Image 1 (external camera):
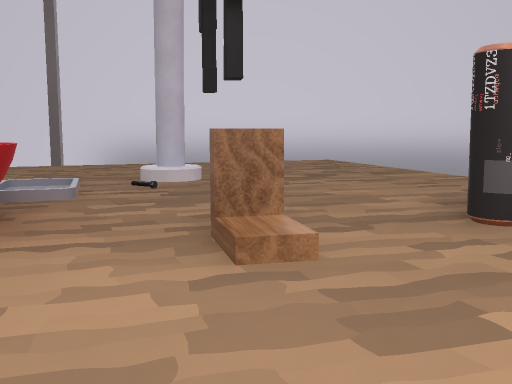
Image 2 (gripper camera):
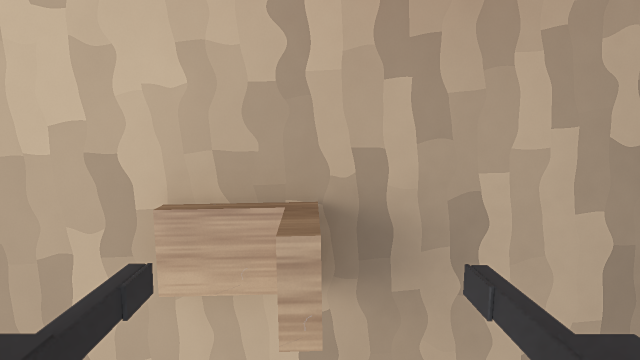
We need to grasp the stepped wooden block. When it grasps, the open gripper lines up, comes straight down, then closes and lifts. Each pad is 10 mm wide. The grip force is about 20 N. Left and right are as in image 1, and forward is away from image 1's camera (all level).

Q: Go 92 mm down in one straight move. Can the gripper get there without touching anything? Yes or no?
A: No
